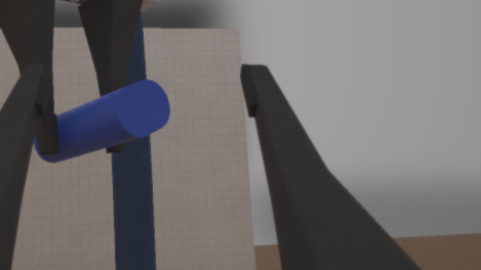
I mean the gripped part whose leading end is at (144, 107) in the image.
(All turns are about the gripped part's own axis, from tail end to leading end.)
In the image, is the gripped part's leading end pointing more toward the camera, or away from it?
Toward
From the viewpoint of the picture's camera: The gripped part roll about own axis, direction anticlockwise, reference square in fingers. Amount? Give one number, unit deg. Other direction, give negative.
20
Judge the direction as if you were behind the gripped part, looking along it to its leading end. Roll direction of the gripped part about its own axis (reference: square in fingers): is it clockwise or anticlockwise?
Clockwise
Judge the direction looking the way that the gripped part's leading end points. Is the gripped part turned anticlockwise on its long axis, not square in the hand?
No
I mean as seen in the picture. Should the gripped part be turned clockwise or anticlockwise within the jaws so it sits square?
Clockwise
